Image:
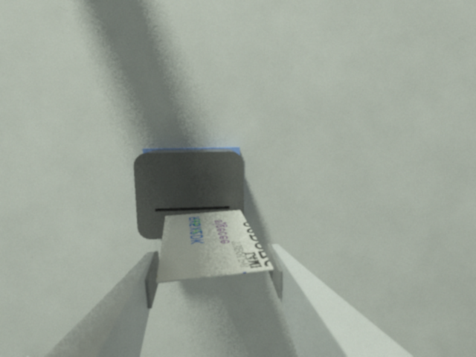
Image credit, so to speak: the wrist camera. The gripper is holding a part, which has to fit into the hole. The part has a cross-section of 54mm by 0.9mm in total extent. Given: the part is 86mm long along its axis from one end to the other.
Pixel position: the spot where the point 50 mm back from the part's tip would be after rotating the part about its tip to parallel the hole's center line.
(202, 236)

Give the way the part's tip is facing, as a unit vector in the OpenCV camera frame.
[-0.18, -0.22, 0.96]

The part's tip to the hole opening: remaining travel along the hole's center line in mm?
Can't tell exactly when looking along the axis: roughly 0 to 24 mm. A side view would help.

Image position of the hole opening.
(192, 208)

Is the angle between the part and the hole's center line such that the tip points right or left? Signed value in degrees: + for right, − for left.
-5

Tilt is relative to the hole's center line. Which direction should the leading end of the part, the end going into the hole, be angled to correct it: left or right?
right

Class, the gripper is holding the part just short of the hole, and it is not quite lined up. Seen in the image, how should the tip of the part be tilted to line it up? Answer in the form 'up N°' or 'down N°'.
down 5°

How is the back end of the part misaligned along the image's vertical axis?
Tilted down

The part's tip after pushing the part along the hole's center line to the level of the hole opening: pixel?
(203, 210)

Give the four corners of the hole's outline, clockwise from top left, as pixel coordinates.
(154, 208), (229, 206), (229, 209), (155, 211)

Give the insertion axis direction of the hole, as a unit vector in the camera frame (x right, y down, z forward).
[-0.09, -0.14, 0.99]

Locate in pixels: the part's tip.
(203, 213)

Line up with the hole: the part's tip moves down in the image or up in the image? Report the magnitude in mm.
up, 1.1 mm

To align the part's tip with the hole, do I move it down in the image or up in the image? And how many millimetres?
up, 1.1 mm
